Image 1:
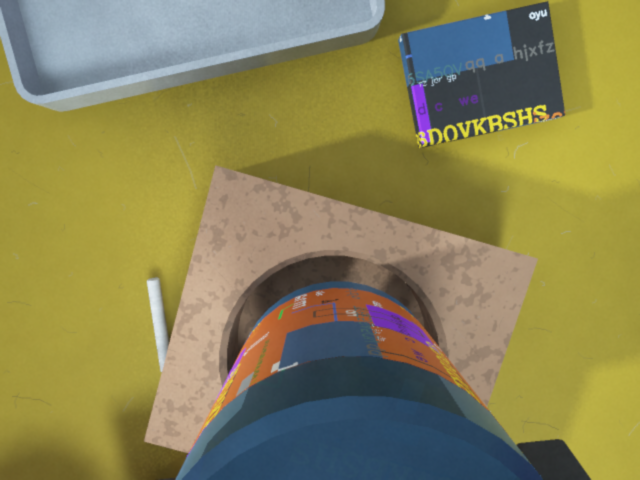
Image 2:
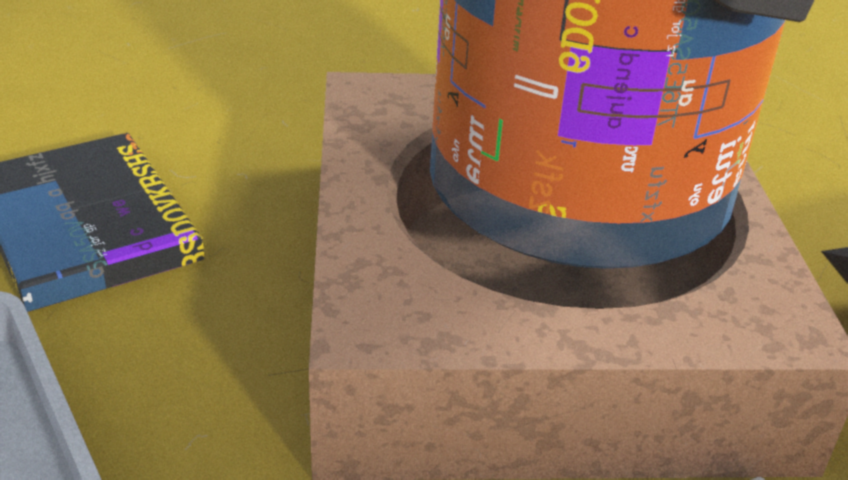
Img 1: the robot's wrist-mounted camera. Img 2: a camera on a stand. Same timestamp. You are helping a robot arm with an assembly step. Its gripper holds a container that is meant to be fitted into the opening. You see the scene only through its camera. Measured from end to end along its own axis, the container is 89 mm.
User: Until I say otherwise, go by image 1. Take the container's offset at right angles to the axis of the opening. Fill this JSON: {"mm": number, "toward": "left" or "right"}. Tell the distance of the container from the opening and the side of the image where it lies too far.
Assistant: {"mm": 0.9, "toward": "right"}
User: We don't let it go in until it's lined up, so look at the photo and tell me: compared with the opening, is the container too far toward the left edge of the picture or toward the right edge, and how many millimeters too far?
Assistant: Toward the right edge, 0.9 mm
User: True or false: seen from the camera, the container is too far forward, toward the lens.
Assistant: False
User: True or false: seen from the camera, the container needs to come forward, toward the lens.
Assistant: True
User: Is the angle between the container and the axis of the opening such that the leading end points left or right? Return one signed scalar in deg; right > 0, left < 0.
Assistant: 0
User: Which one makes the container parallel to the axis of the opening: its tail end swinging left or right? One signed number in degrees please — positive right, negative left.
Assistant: 0
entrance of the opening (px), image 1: (333, 363)
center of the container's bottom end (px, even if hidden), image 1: (337, 375)
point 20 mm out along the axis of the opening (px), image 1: (336, 393)
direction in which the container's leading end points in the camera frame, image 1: [0.00, -0.10, 0.99]
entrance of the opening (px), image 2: (565, 193)
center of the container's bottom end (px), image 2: (579, 182)
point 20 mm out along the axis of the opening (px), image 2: (579, 105)
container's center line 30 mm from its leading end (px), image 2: (601, 46)
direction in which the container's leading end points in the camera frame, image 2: [-0.05, 0.80, 0.59]
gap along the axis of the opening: 1.3 mm
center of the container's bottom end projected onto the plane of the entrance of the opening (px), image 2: (578, 187)
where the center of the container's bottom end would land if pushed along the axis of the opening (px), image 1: (337, 373)
